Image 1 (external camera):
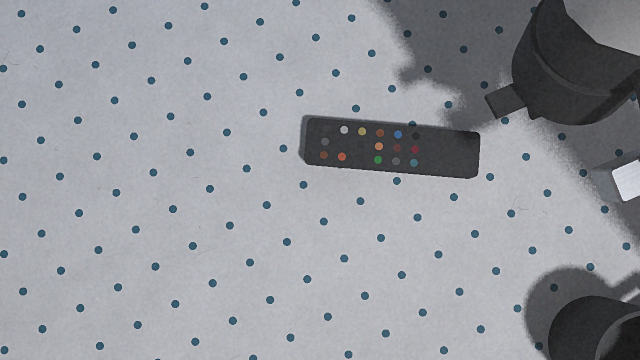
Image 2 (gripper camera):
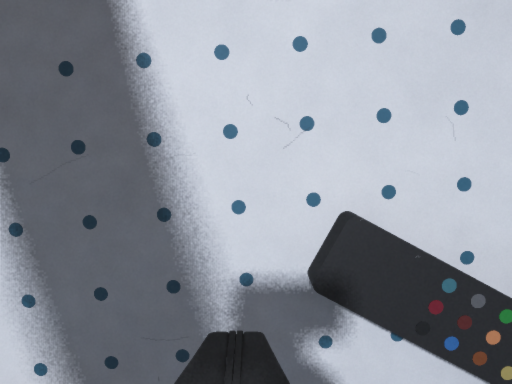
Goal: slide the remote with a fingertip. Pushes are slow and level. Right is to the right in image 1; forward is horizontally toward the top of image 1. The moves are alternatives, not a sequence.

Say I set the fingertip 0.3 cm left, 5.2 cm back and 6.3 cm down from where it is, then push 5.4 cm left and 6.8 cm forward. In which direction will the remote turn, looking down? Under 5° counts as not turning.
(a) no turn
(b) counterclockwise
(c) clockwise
b

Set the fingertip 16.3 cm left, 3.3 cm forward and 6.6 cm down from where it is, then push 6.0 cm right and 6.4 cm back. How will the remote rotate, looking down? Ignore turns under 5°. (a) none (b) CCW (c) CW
b

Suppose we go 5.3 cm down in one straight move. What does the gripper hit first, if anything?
Nothing
